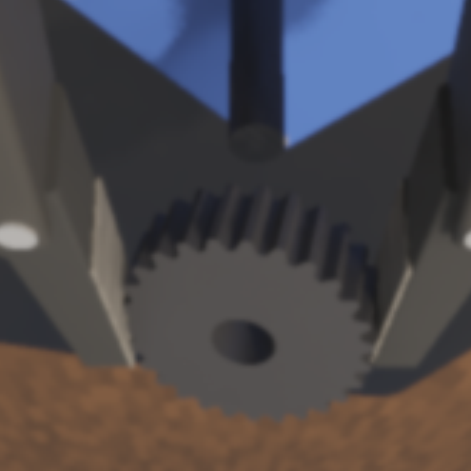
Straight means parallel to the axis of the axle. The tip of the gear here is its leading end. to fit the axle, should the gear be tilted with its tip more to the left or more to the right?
left
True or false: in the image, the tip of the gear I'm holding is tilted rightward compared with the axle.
True
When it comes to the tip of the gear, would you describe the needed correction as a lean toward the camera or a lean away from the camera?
Toward
